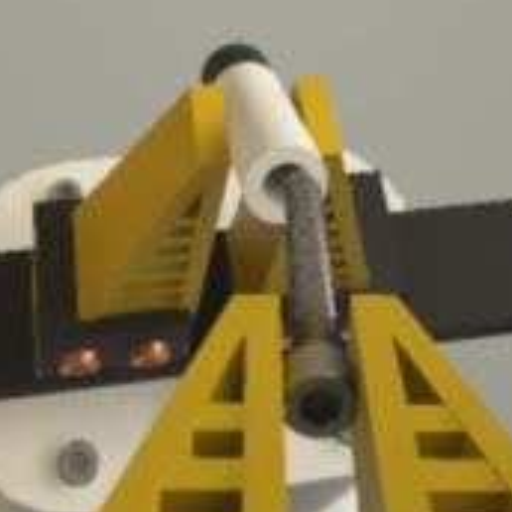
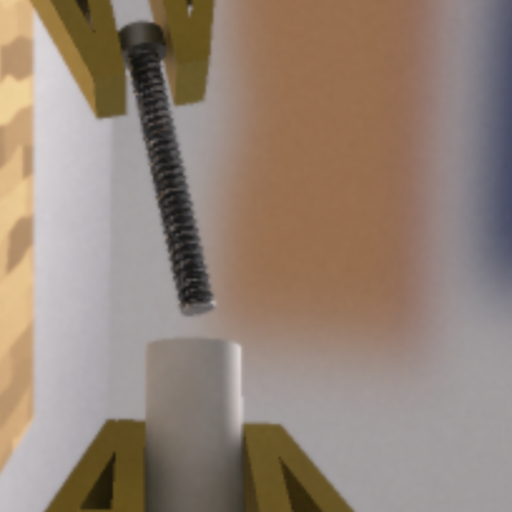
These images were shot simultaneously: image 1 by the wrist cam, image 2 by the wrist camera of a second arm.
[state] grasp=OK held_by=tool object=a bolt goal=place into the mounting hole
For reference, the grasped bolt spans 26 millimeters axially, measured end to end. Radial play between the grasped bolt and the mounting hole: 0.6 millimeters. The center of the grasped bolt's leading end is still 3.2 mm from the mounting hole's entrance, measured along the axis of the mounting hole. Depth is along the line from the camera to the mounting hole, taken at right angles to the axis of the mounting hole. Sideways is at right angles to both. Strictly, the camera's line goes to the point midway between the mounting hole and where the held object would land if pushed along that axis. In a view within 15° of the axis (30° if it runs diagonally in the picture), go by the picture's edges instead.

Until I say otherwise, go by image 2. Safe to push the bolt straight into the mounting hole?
Not yet. Tilt the bolt's back end 12.0° right, pivoting on its tip. Move the bolt 1.6 mm towards the camera. Then push it straight in.
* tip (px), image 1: (302, 185)
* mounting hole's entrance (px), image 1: (286, 185)
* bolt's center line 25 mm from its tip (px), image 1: (318, 392)
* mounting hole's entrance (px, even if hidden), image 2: (193, 347)
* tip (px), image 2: (198, 310)
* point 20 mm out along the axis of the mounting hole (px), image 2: (192, 111)
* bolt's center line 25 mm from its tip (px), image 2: (140, 45)
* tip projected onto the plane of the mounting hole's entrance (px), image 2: (198, 351)
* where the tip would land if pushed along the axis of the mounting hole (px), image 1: (292, 167)

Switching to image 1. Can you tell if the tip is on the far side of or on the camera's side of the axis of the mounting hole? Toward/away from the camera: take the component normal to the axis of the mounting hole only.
camera's side
